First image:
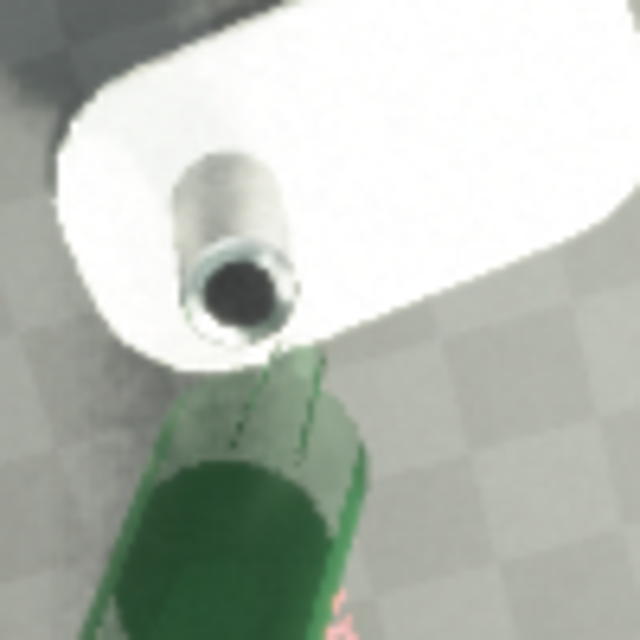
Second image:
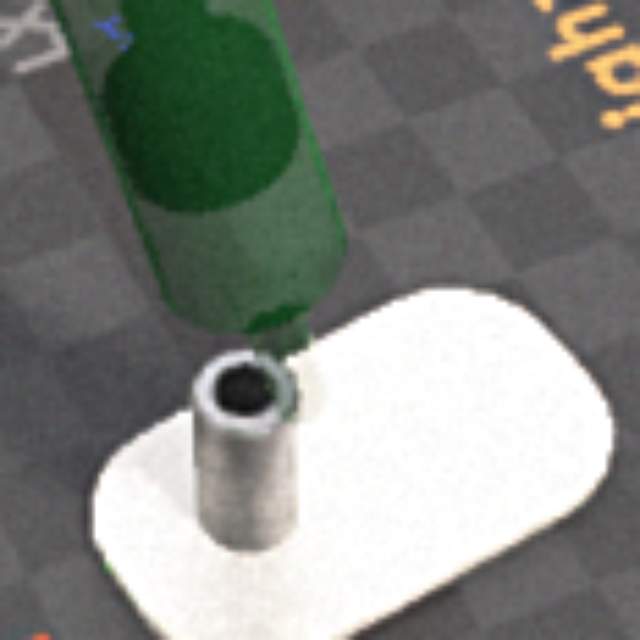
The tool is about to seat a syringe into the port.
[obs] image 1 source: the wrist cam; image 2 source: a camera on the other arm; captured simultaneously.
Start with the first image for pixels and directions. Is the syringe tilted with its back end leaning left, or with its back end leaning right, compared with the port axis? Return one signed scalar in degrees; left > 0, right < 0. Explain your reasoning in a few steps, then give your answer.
Tip at (296, 360)
30 mm back along its center line: (224, 577)
If it were straight, that would be at (336, 600)
The difference has a component of 107.1 px left
At about 17.48 px/mm, that's 107.1 / 17.48 = 6.1 mm
Its back end leans asin(6.1 / 30) = 12° that way, so its tip points right
=> 12
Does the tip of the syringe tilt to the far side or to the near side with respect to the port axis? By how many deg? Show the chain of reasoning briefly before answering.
Tip at (296, 360)
30 mm back along its center line: (224, 577)
If it were straight, that would be at (336, 600)
The difference has a component of 34.4 px to the near side
At about 15.12 px/mm, that's 34.4 / 15.12 = 2.3 mm
Its back end leans asin(2.3 / 30) = 4° that way, so its tip points to the far side
=> 4° to the far side
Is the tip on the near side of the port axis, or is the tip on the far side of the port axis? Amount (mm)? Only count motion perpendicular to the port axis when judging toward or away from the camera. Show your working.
The first image: tip at (296, 360), port at (240, 295)
The second image: tip at (304, 405), port at (245, 390)
Let g be the gap along the axis, d the offset away from the first image's camera, and s the offset to the right in the first image
s ≈ 2.9 mm
In the first image it looks 4.6 mm out along the axis: 0.44 g + 0.9 d - 0.01 s = 4.6
In the second image it looks -1.1 mm out along the axis: 0.63 g - 0.74 d + 0.24 s = -1.1
Solving: g = 2.0 mm, d = 4.2 mm
=> 4.2 mm to the far side
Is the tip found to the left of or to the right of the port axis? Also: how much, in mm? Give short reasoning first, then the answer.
Tip at (296, 360), port at (240, 295)
Gap along the axis ≈ 2.1 mm
Pushed straight in, it lands at (294, 346)
Its miss has a component of 46.0 px right
Scale that way ≈ 15.62 px/mm
Offset = 46.0 / 15.62 = 2.9 mm
=> 2.9 mm right
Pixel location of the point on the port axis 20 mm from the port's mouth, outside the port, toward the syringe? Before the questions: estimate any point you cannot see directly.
(261, 444)
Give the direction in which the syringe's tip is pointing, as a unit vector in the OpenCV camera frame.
[0.19, -0.58, 0.79]
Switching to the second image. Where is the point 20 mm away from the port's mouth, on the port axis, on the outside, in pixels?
(240, 197)
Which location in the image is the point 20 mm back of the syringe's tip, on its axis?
(236, 214)
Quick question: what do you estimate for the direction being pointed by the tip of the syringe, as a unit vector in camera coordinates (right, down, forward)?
[0.26, 0.76, 0.60]
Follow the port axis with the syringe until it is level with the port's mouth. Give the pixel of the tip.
(304, 424)
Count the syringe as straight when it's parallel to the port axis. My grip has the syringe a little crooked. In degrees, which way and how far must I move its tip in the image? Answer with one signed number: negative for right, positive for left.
13°
